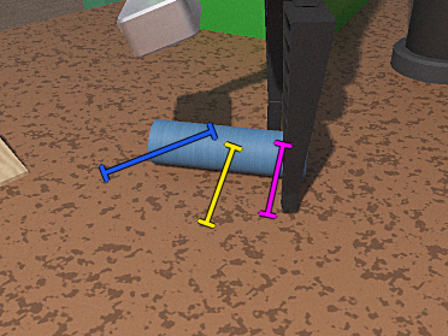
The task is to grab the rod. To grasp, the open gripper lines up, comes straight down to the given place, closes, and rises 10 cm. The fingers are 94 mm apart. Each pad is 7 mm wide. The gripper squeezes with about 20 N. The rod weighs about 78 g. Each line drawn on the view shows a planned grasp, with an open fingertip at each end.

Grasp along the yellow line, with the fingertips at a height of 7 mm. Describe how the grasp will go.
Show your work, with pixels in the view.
Open fingertips: (206, 223) and (233, 146)
Way in: clear.
The fingers overlap it by 25 mm from their tips.
Width at the pads: 31 mm
Once gripped, the pads press on it head-on.
Weight: about 78 g
Center of mass: (229, 148), 1 mm horizontally from the middle of where it's gripped
The pads can hold that.
Answer: It's held firmly, and lifts cleanly.
